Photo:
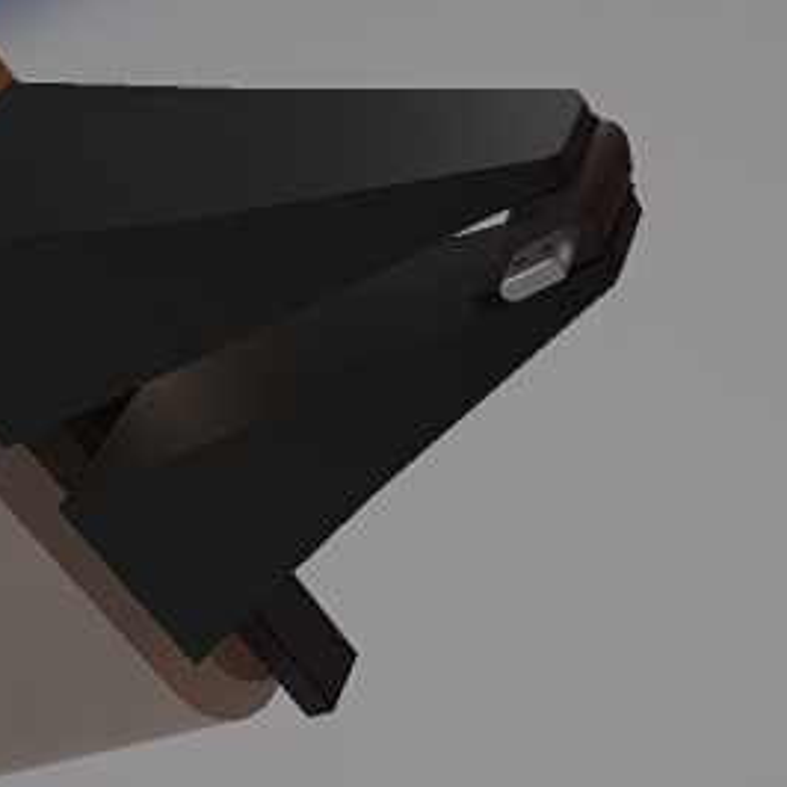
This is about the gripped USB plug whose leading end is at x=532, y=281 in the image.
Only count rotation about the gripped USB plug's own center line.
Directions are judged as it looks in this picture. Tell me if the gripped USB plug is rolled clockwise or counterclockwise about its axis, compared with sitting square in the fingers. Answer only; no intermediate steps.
Counterclockwise
